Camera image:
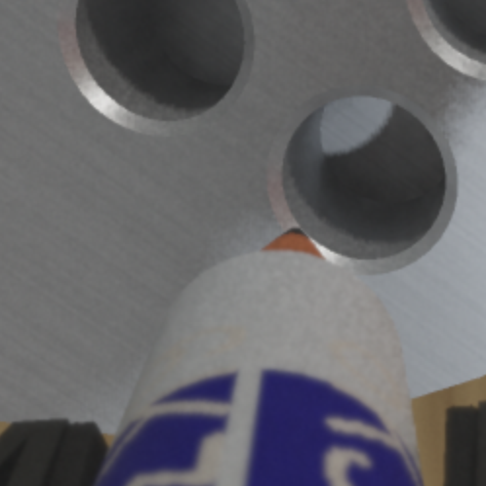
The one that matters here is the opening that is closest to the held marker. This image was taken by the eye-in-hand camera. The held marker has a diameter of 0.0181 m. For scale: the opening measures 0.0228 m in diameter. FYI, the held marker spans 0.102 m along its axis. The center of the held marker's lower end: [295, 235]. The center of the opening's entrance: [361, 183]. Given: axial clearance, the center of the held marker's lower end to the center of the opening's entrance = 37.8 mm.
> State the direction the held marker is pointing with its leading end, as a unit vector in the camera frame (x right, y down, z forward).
[-0.08, -0.38, 0.92]
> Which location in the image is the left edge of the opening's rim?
[279, 181]
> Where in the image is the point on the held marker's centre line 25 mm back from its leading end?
[286, 314]
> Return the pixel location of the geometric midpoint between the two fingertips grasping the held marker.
[290, 475]
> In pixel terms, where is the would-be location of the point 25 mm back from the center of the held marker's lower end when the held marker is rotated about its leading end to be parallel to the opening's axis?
[240, 317]
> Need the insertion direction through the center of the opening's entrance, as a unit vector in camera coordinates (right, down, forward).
[0.07, -0.39, 0.92]
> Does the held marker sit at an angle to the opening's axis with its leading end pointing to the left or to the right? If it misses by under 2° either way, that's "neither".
left
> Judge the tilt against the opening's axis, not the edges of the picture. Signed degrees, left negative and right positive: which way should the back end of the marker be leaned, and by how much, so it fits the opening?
-9°
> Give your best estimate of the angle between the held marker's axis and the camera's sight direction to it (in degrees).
15°
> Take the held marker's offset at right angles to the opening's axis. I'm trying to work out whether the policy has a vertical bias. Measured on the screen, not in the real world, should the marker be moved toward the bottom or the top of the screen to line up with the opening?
Bottom
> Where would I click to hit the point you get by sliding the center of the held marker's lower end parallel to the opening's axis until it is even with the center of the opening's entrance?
[347, 158]
